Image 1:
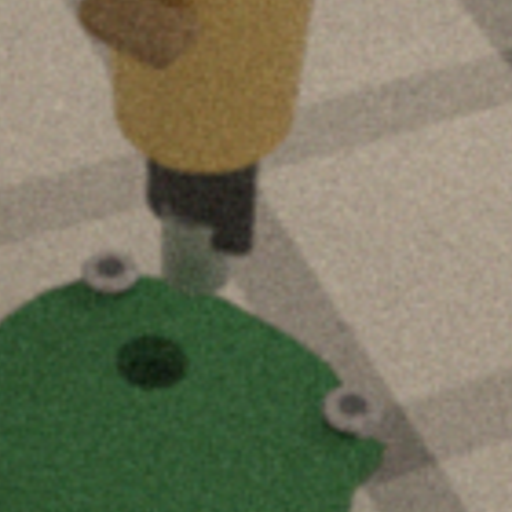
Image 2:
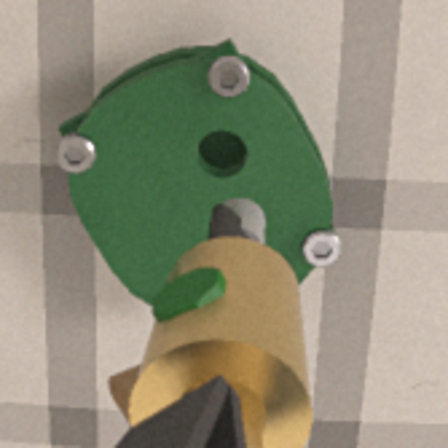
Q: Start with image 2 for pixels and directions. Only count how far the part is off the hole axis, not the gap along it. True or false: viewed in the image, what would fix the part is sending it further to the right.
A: False

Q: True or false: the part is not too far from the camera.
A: False
